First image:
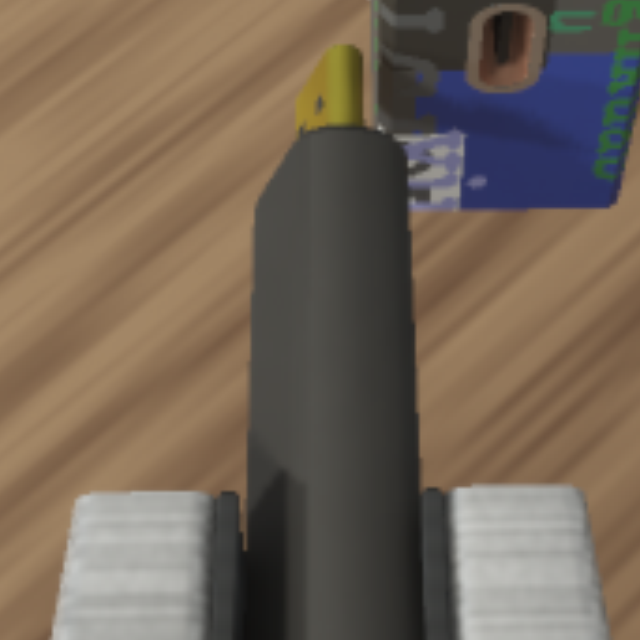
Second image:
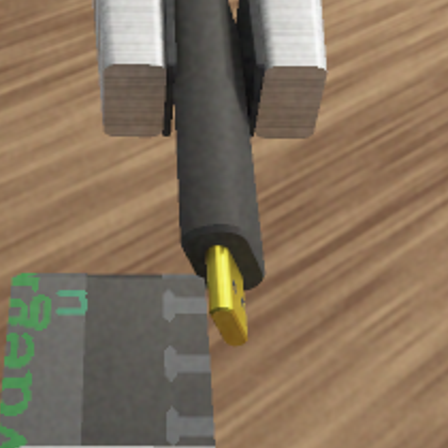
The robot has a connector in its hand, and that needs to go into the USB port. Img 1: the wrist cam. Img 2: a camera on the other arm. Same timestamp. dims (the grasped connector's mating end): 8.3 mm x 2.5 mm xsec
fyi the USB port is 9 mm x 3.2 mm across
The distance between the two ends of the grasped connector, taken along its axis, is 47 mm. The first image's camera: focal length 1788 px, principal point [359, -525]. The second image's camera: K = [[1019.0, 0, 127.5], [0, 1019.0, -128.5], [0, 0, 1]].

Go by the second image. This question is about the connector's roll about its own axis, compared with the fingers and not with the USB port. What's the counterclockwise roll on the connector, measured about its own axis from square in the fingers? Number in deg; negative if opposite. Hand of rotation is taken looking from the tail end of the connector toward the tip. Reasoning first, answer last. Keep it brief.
Across its tip, its midline runs from [217, 330] to [241, 327]
Square in the fingers, that would run from [216, 328] to [241, 329]
So it's rolled about 19° clockwise
So: -19
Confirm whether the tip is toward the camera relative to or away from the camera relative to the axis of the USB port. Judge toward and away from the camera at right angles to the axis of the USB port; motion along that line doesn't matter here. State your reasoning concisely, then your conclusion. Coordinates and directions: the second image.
The second image: tip at [229, 328], USB port at [115, 316]
The first image: tip at [328, 75], USB port at [505, 49]
Let g be the gap along the axis, d the offset away from the second image's camera, and s the offset to the right in the second image
s ≈ 11.3 mm
In the second image it looks -1.1 mm out along the axis: 0.9 g - 0.44 d + 0.03 s = -1.1
In the first image it looks 0.8 mm out along the axis: 0.86 g + 0.51 d - 0.09 s = 0.8
Solving: g = 0.1 mm, d = 3.4 mm
So: Away
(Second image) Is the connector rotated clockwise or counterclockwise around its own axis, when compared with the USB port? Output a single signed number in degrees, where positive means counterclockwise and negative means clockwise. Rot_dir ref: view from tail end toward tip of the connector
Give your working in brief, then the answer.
Across its tip, its midline runs from [217, 330] to [241, 327]
Matched to the USB port, that would run from [216, 328] to [241, 329]
So it's rolled about 19° clockwise
So: -19
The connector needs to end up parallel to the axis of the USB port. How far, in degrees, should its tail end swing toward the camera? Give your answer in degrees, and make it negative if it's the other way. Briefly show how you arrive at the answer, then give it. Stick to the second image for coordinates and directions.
Tip at [229, 328]
30 mm back along its center line: [210, 88]
If it were straight, that would be at [210, 88]
The difference has a component of 0.0 px toward the camera
At about 5.09 px/mm, that's 0.0 / 5.09 = 0.0 mm
Its tail end leans asin(0.0 / 30) = 0° that way
So: 0
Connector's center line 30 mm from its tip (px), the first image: [331, 587]
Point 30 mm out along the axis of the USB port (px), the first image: [551, 563]
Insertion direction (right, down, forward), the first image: [-0.02, -0.65, 0.76]
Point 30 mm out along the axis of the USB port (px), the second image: [117, 75]
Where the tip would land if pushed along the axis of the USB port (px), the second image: [229, 330]
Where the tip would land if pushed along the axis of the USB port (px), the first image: [328, 72]
